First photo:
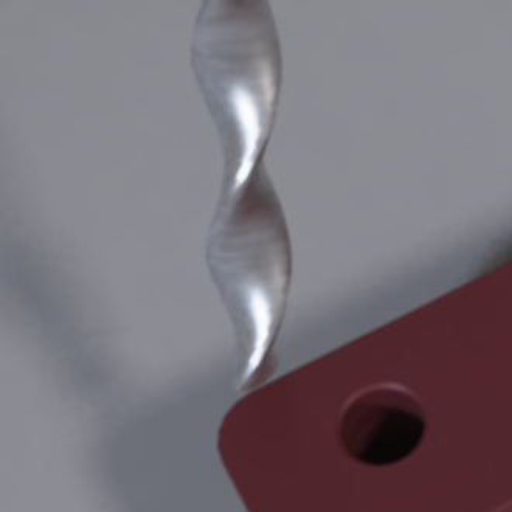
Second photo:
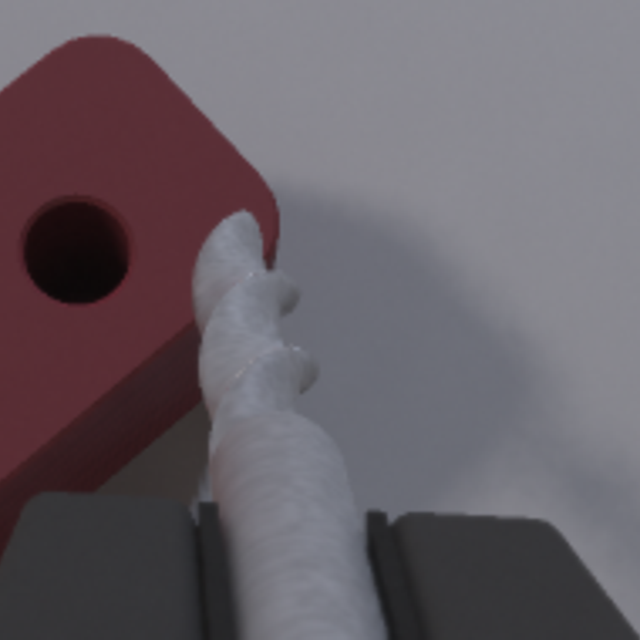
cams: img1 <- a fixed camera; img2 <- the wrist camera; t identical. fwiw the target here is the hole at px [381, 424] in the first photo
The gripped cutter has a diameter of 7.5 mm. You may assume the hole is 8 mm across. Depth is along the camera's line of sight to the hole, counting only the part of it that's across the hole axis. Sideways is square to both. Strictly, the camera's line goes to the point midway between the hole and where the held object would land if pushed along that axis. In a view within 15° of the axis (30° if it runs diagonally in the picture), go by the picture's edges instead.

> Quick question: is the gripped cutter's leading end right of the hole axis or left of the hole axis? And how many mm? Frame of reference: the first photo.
Left, 8.3 mm
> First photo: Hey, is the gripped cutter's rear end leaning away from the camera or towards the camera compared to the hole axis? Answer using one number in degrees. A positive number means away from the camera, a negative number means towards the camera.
26
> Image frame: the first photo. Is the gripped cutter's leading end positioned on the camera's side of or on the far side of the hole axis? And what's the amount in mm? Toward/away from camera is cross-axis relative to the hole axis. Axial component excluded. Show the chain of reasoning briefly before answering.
The first photo: lower end at [256, 371], hole at [381, 424]
The second photo: lower end at [240, 261], hole at [77, 251]
Let g be the gap along the axis, d the offset away from the first photo's camera, and s the offset to the right in the first photo
s ≈ -8.3 mm
In the first photo it looks 9.1 mm out along the axis: 0.48 g + 0.88 d + 0.04 s = 9.1
In the second photo it looks -0.9 mm out along the axis: 0.32 g - 0.76 d - 0.56 s = -0.9
Solving: g = 3.5 mm, d = 8.8 mm
Answer: Far side, 8.8 mm
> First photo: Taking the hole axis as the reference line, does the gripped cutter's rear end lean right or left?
Right
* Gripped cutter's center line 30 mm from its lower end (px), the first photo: [237, 71]
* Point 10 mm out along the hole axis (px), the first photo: [360, 374]
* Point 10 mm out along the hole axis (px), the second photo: [75, 205]
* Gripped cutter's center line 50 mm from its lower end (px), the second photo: [277, 478]
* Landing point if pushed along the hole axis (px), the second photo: [238, 276]
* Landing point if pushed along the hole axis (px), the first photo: [265, 388]
